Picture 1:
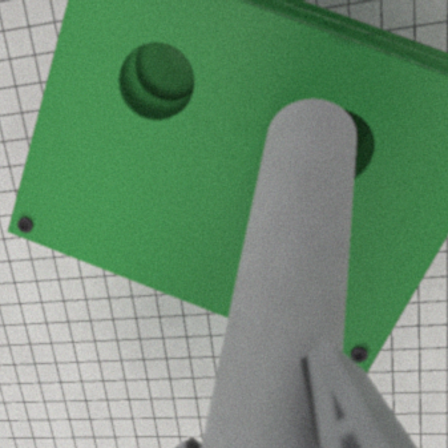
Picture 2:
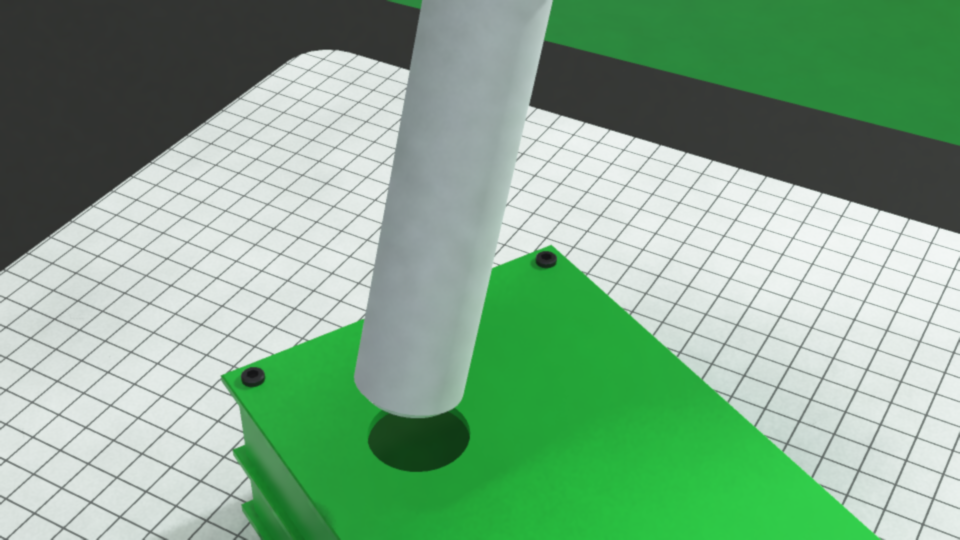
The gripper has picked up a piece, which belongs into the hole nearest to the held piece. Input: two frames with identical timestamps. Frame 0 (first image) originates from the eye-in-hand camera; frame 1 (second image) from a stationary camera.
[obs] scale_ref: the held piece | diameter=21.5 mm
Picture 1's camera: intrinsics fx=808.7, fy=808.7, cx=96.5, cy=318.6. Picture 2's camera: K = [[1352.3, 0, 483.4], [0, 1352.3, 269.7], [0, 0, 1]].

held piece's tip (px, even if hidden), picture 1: [311, 134]
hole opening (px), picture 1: [333, 148]
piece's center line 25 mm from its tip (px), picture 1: [303, 190]
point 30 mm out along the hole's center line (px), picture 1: [334, 182]
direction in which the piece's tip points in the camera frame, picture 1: [0.26, -0.68, 0.69]
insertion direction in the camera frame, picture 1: [0.24, -0.46, 0.85]
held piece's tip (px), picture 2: [407, 392]
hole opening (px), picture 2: [418, 433]
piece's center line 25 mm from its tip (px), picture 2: [429, 280]
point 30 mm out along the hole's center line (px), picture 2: [414, 326]
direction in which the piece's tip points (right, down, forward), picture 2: [-0.20, 0.87, 0.45]
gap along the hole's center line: 23.5 mm
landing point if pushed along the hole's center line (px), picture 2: [410, 475]
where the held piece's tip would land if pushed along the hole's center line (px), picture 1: [313, 111]
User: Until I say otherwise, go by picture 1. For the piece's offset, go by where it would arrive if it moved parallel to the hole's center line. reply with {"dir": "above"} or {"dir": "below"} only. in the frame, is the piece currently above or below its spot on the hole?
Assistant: {"dir": "above"}
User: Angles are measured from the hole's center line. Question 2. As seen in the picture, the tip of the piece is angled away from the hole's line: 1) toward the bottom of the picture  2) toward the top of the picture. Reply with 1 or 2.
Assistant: 2
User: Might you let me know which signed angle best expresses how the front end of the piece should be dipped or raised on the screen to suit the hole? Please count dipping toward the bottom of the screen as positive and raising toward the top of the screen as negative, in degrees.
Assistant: +15°
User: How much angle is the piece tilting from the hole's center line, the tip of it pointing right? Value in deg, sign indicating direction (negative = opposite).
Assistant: 1
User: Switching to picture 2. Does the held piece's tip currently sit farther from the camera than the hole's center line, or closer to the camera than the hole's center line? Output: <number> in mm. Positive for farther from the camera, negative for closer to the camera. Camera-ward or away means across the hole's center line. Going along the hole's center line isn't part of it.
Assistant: -11.8
